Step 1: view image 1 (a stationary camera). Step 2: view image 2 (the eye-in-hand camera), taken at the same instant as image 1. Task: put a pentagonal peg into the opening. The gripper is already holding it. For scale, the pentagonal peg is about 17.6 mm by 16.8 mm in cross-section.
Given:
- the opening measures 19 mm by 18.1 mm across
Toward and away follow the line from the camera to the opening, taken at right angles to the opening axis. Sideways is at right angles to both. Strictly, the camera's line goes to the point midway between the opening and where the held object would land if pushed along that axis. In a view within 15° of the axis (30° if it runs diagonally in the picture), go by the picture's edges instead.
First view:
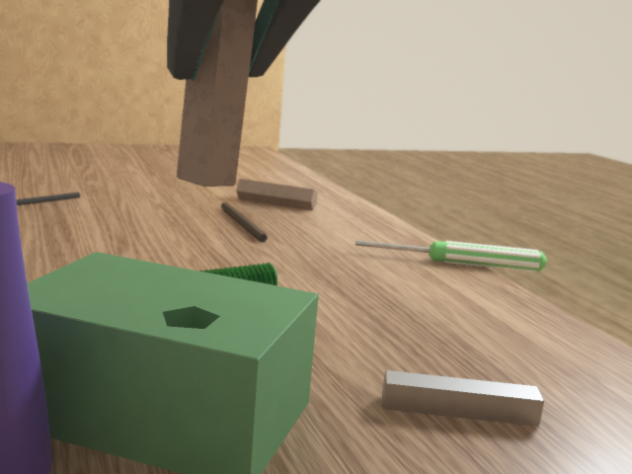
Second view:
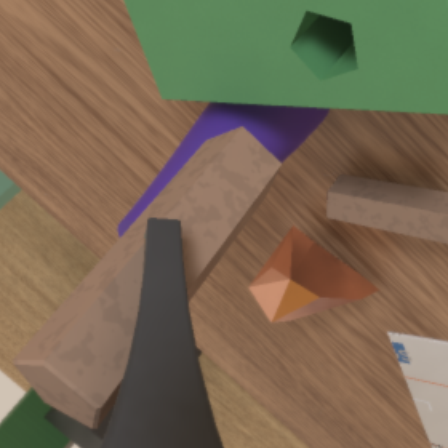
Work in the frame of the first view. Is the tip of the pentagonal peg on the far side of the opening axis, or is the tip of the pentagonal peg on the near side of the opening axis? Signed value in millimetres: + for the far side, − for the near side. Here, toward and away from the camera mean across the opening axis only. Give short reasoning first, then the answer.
The first view: tip at (206, 180), opening at (189, 317)
The second view: tip at (244, 161), opening at (324, 47)
Let g be the gap along the axis, d the offset away from the first view's camera, and s the offset to the right in the first view
s ≈ 3.5 mm
In the first view it looks 41.3 mm out along the axis: 0.92 g + 0.39 d = 41.3
In the second view it looks 3.2 mm across the axis (right is positive): -0.96 d + 0.28 s = 3.2
Solving: g = 45.9 mm, d = -2.3 mm
So: -2.3
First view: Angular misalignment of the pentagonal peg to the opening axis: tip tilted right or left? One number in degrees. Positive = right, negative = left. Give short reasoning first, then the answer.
Tip at (206, 180)
30 mm back along its center line: (217, 80)
If it were straight, that would be at (210, 79)
The difference has a component of 6.7 px right
At about 3.47 px/mm, that's 6.7 / 3.47 = 1.9 mm
Its rear end leans asin(1.9 / 30) = 4° that way, so its tip points left
So: -4
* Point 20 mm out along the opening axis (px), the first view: (192, 258)
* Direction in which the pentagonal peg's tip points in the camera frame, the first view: [-0.15, 0.95, 0.27]
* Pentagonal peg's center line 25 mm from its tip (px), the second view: (182, 238)
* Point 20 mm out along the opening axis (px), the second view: (286, 90)
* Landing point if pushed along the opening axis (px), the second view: (340, 49)
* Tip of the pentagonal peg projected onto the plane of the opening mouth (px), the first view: (200, 320)
